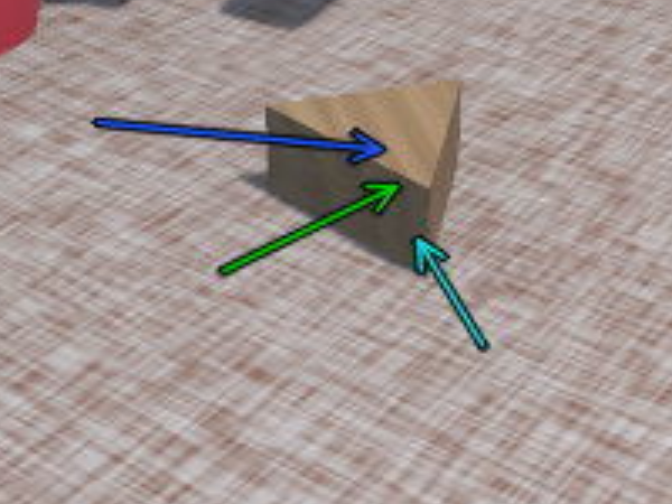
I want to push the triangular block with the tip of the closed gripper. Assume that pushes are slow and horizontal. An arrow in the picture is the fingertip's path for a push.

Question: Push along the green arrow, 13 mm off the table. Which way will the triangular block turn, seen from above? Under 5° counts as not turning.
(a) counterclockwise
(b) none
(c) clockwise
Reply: a
